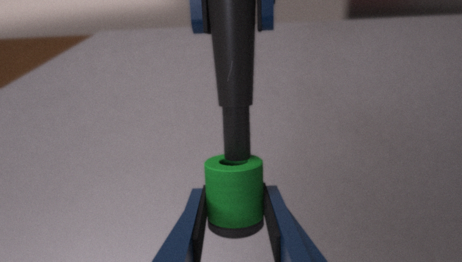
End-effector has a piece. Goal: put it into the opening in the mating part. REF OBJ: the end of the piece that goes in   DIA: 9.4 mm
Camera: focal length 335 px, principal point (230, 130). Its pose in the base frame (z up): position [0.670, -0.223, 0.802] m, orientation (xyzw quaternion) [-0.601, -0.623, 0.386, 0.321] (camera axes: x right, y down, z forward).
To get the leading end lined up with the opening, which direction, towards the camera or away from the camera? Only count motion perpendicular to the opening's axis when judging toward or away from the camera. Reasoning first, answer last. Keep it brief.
Leading end at (237, 157), opening at (233, 161)
Gap along the axis ≈ 0.2 mm
Pushed straight in, it lands at (237, 157)
Its miss has a component of 3.1 px away from the camera
Scale that way ≈ 0.84 px/mm
Offset = 3.1 / 0.84 = 3.7 mm
=> towards
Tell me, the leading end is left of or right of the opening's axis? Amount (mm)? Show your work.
Leading end at (237, 157), opening at (233, 161)
Gap along the axis ≈ 0.2 mm
Pushed straight in, it lands at (237, 157)
Its miss has a component of 4.3 px right
Scale that way ≈ 2.87 px/mm
Offset = 4.3 / 2.87 = 1.5 mm
=> right, 1.5 mm
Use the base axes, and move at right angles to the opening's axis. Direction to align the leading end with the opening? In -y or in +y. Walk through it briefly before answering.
Move right ≈ -1.5 mm, along [-0.08, 1.00, -0.03]
Move away from the camera ≈ -3.6 mm, along [-0.95, -0.09, -0.30]
y: -1.5 × 1.0 + -3.6 × -0.09 = -1.2 mm
=> -y
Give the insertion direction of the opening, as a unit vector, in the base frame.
[0.30, 0.00, -0.95]
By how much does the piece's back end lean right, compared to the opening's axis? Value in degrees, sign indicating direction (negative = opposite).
0
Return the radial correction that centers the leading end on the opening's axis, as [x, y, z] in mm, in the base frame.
[3.6, -1.2, 1.1]
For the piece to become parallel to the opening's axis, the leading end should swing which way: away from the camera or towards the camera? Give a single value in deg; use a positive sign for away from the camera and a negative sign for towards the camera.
0
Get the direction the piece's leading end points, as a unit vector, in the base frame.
[0.30, 0.00, -0.95]
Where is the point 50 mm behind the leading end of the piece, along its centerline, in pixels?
(232, 8)
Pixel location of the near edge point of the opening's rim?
(233, 165)
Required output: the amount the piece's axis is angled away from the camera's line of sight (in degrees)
73 degrees
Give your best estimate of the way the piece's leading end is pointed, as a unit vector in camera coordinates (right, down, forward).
[0.04, 0.98, 0.21]
